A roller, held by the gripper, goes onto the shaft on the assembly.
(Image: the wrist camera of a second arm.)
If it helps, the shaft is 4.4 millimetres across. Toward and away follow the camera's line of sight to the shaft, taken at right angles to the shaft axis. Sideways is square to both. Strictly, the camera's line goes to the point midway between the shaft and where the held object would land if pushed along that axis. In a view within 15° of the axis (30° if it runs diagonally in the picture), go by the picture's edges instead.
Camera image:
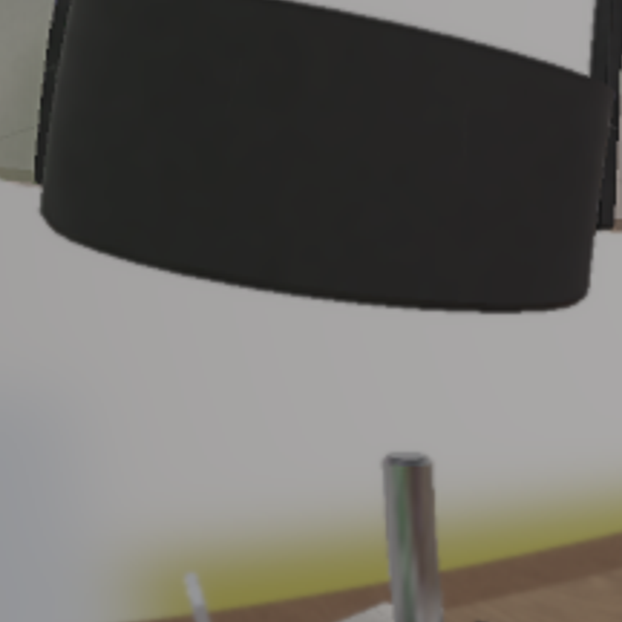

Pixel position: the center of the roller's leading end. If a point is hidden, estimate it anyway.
[313, 260]

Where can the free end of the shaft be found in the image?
[407, 455]

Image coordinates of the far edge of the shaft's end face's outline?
[406, 451]

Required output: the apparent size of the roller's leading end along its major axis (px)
553

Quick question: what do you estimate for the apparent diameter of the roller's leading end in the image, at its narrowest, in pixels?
63

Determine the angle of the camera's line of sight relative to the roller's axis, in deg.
84

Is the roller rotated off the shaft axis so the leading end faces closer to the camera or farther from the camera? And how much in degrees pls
5 degrees farther

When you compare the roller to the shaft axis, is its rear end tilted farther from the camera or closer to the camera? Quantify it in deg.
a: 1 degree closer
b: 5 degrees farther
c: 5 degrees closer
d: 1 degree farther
c

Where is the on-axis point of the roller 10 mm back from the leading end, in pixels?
[328, 135]

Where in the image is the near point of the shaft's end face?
[408, 458]

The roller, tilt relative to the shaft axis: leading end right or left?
left

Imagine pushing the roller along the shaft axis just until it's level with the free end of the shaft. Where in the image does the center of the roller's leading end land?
[313, 452]

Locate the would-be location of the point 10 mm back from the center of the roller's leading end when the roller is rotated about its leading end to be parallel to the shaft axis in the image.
[321, 134]

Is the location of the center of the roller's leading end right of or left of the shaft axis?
left

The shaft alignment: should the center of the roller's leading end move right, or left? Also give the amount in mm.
8.1 mm right
